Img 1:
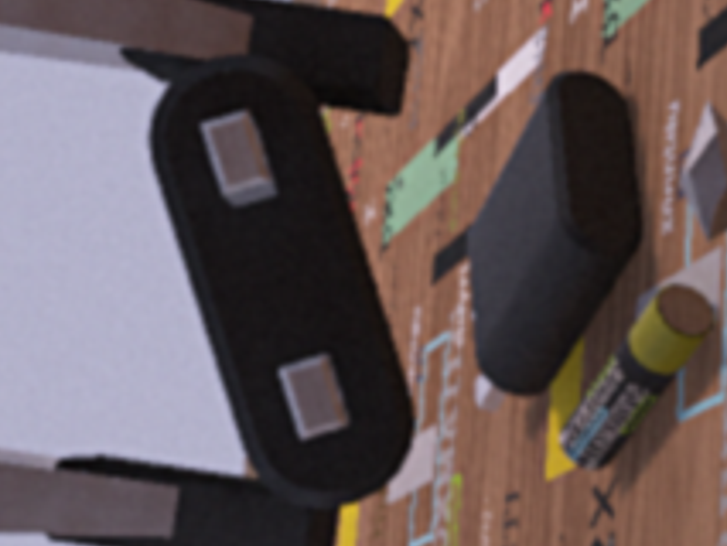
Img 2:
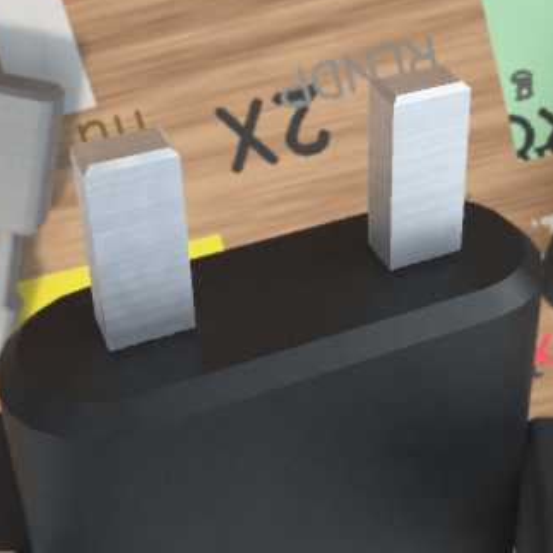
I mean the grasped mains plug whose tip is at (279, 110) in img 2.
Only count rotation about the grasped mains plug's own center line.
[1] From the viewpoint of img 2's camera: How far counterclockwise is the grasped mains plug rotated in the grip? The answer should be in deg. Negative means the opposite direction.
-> 26.1

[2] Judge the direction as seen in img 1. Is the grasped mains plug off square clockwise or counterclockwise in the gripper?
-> Counterclockwise

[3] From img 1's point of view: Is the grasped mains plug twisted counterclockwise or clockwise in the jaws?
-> Counterclockwise

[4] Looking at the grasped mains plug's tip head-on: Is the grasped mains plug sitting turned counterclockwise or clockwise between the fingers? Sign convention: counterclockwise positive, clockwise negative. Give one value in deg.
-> 26.1
